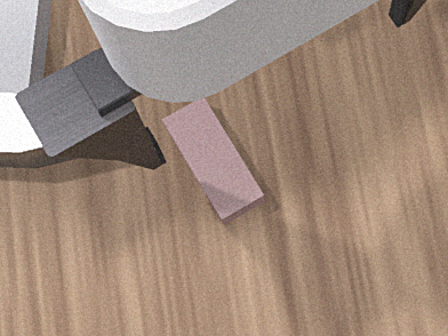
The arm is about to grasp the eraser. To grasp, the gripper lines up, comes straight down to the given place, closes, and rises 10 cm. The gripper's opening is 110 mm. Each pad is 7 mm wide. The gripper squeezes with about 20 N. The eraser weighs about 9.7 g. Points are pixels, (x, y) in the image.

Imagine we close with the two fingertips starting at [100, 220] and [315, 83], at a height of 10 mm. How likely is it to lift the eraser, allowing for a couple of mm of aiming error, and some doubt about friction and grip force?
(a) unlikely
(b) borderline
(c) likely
b
